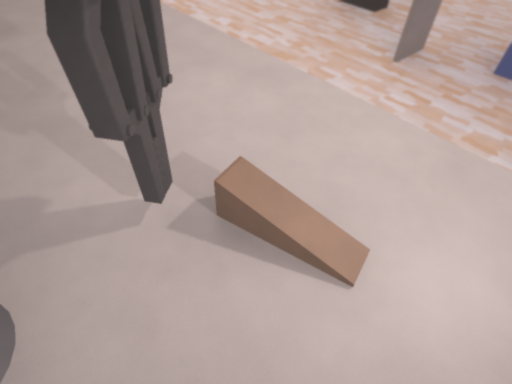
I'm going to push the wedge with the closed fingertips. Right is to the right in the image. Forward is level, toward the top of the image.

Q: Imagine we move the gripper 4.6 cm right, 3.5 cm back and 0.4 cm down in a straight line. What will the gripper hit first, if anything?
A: Nothing
